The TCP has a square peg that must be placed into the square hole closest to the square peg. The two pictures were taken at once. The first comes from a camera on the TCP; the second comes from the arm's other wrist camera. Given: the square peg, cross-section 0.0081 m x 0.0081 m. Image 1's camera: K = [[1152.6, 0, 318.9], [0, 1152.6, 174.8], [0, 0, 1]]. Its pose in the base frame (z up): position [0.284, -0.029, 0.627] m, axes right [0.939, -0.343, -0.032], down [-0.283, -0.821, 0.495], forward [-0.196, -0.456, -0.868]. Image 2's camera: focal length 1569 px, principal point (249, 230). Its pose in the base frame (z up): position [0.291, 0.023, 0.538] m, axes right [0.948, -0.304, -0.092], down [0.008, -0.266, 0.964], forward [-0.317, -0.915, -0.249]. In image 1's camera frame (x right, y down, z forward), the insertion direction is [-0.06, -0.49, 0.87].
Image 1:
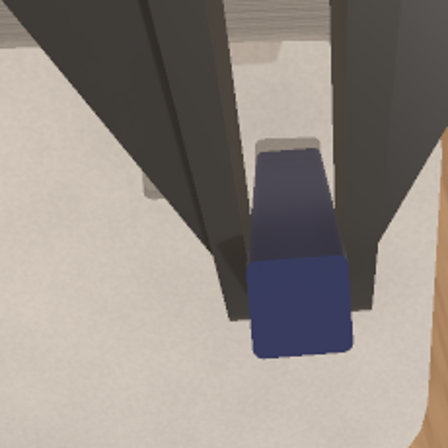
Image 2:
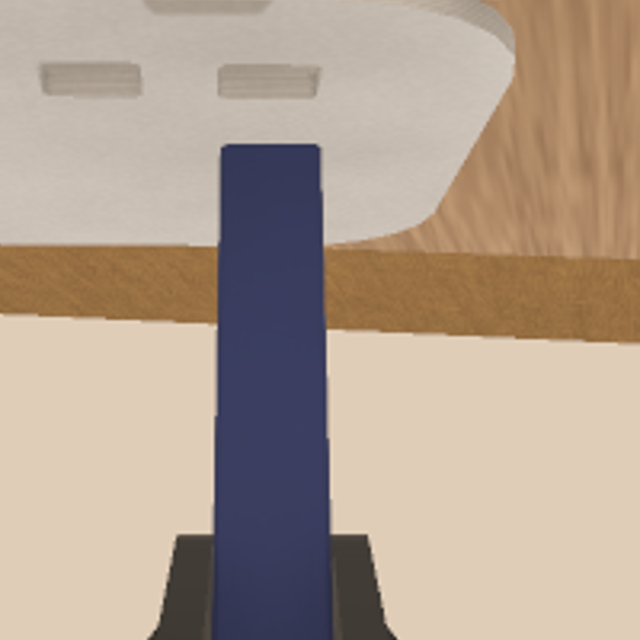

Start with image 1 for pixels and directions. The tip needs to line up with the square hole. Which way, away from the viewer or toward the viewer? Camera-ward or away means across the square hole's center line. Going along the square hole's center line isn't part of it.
away
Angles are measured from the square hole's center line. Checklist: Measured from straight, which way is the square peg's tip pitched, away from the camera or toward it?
The tip is pitched 19° away from the camera.
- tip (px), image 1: (290, 181)
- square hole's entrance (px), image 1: (288, 166)
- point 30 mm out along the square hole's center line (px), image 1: (298, 298)
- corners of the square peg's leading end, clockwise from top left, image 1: (255, 152), (320, 147), (325, 210), (260, 215)
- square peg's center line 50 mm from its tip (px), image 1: (299, 294)
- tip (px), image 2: (270, 173)
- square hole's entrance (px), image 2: (268, 82)
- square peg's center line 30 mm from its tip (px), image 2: (272, 514)
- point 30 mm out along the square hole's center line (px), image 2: (269, 434)
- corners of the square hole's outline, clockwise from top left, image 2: (218, 63), (323, 65), (315, 99), (216, 98)
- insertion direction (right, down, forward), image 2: [0.00, -0.97, 0.25]
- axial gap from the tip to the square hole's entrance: 8.9 mm
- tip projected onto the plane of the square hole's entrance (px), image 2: (270, 70)
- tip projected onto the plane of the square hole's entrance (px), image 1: (287, 148)
